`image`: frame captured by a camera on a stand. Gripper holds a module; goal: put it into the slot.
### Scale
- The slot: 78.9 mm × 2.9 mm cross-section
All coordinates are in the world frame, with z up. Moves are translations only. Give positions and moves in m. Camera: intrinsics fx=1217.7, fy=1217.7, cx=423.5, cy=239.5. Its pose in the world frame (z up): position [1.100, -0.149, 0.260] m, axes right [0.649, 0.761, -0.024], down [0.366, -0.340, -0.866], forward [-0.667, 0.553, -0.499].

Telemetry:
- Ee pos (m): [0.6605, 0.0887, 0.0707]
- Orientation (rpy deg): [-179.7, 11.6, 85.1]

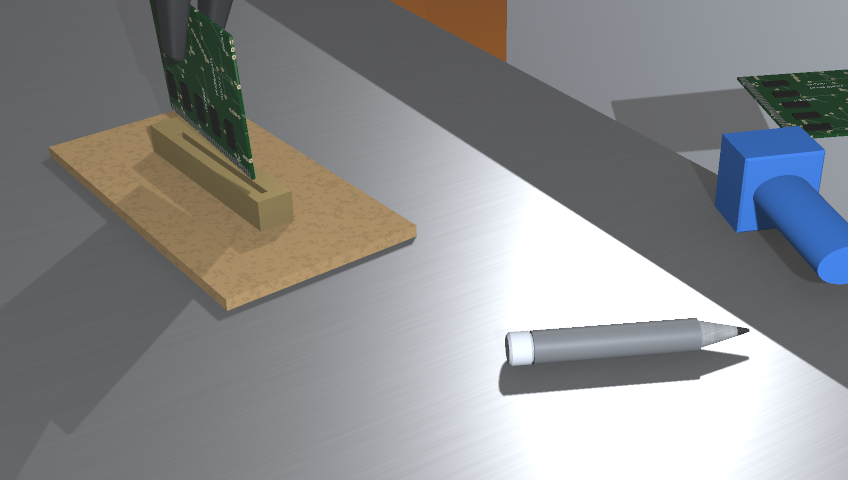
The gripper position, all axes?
[0.6605, 0.0887, 0.0707]
